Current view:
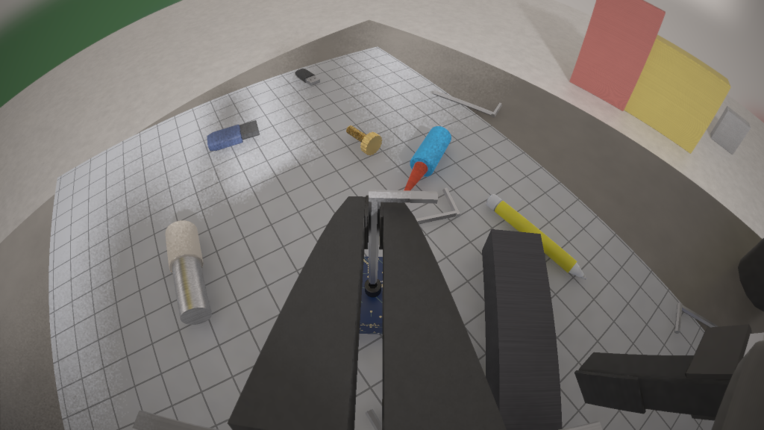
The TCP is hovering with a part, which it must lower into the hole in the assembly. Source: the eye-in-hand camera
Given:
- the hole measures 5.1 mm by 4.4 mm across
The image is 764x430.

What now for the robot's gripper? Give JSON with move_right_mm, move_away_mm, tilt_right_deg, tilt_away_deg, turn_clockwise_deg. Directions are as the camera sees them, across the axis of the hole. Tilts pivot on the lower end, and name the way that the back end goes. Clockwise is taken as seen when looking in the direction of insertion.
{"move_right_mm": 0.1, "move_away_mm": 0.1, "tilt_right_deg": -1, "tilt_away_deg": 0, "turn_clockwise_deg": 0}

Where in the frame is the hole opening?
(372, 284)

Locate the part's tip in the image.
(372, 280)

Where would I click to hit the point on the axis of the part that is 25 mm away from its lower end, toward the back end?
(373, 256)

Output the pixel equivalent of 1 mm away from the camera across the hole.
1.6

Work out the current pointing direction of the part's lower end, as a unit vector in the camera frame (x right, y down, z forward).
[-0.03, 0.62, 0.78]

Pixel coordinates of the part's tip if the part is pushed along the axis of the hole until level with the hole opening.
(372, 284)

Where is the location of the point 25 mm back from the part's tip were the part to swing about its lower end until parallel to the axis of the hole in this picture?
(372, 256)
